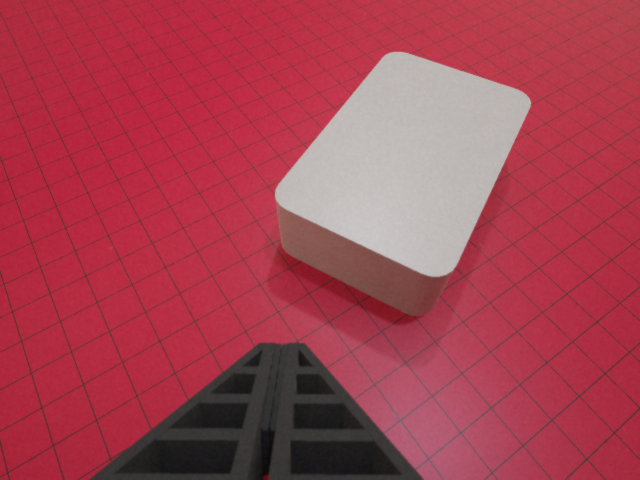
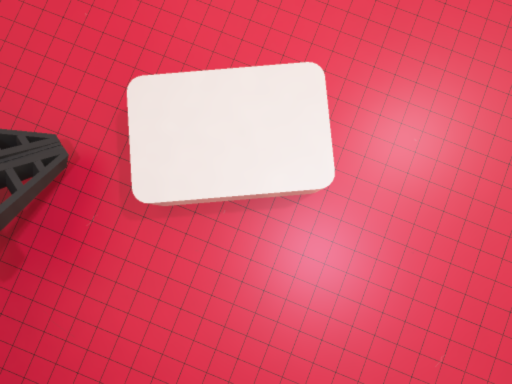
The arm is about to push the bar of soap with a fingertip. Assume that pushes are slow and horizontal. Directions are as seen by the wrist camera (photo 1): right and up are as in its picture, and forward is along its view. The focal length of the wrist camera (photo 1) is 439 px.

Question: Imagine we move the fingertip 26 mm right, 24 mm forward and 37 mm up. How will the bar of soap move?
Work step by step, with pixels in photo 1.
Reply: The push goes from (282, 362) to (367, 231).
In photo 1, it goes mostly up.
The center of mass is at (406, 169).
The push's line passes through the center of mass.
Pushing up, through the center of mass, slides it with almost no turn.
Answer: It slides along with almost no turn.

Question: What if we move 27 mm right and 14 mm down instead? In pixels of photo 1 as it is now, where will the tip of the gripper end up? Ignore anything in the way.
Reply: (380, 413)
